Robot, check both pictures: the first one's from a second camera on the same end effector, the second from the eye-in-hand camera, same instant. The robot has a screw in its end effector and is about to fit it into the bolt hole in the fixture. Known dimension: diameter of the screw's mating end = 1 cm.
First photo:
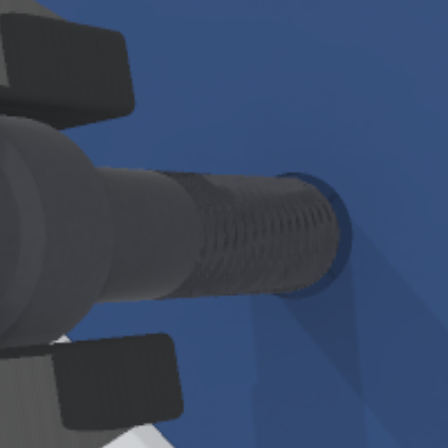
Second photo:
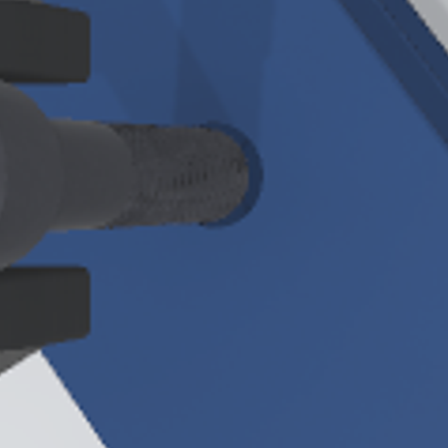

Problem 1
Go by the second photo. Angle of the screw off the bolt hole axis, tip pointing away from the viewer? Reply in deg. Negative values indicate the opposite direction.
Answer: 0.0

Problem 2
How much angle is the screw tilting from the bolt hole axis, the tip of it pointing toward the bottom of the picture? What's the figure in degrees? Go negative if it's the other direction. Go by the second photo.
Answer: 0.1

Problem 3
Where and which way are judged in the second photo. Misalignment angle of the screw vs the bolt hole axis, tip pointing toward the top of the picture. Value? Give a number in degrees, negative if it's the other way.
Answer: -0.1
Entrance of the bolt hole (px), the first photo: (293,235)
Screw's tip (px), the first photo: (289,235)
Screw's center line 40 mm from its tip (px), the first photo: (26,234)
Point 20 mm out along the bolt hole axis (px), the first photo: (181,235)
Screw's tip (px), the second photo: (207,175)
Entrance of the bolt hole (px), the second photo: (214,175)
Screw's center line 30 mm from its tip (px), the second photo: (55,174)
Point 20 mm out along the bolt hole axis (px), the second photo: (121,175)
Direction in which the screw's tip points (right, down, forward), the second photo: [0.25, 0.00, 0.97]
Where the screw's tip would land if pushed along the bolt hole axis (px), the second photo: (212,175)
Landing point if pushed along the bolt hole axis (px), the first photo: (295,235)

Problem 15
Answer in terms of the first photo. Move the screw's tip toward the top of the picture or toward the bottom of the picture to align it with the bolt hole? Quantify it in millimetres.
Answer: 0.0 mm
